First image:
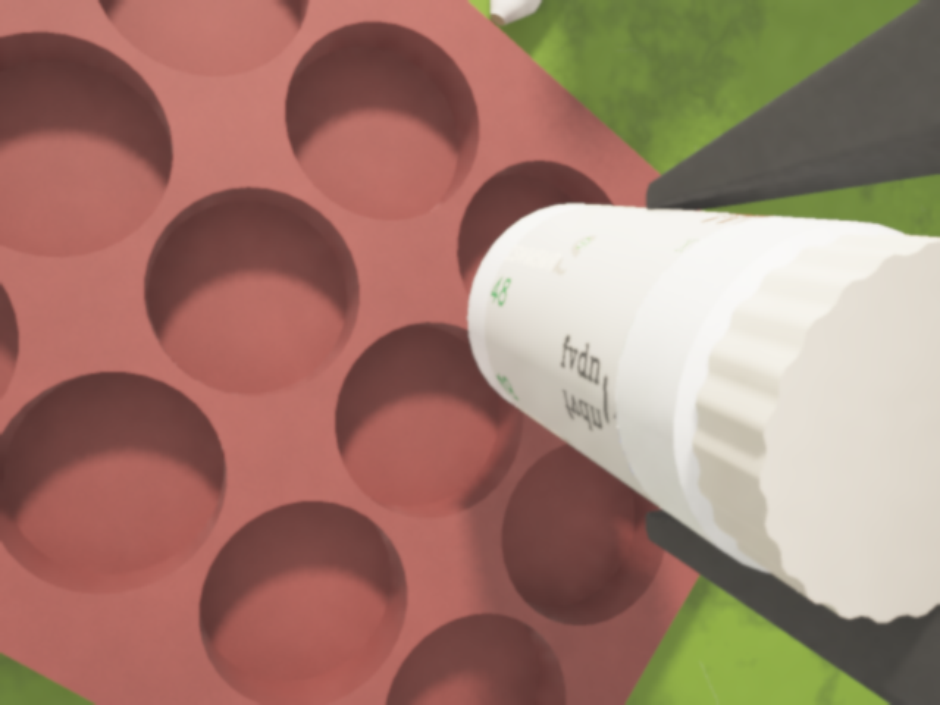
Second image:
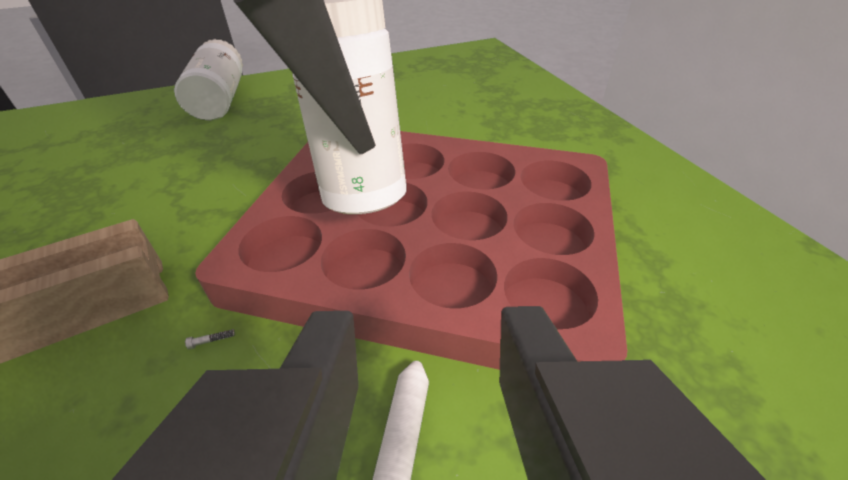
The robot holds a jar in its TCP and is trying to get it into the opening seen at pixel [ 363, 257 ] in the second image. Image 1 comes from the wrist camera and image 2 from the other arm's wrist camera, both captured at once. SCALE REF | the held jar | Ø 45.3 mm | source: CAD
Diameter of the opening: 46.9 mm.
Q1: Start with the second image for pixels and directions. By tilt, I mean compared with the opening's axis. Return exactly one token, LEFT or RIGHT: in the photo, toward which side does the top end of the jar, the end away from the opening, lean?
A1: LEFT
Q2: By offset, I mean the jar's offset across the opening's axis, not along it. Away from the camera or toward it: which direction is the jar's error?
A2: Away from the camera.
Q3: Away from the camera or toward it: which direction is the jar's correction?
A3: Toward the camera.
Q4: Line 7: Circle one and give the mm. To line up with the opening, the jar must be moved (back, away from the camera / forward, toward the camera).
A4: Forward, toward the camera, 17.6 mm
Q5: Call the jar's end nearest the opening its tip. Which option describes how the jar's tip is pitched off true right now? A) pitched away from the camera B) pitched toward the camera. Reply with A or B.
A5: B
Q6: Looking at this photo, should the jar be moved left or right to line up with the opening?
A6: It should be moved left.
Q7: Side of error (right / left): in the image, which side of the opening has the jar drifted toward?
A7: Right
